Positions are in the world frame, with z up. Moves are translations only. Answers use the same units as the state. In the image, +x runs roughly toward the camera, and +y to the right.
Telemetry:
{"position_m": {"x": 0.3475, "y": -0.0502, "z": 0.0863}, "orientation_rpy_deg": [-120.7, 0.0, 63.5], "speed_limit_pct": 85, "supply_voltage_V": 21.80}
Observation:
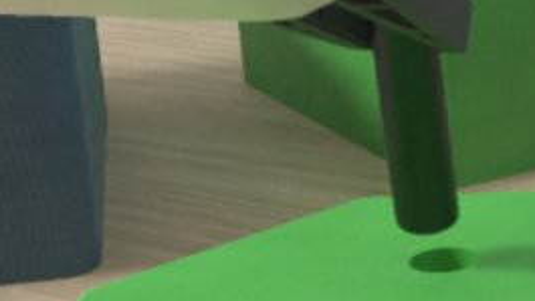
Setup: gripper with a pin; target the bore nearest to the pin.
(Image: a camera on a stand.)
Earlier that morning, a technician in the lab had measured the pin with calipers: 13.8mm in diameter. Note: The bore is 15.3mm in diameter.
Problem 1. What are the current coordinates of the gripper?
{"x": 0.3475, "y": -0.0502, "z": 0.0863}
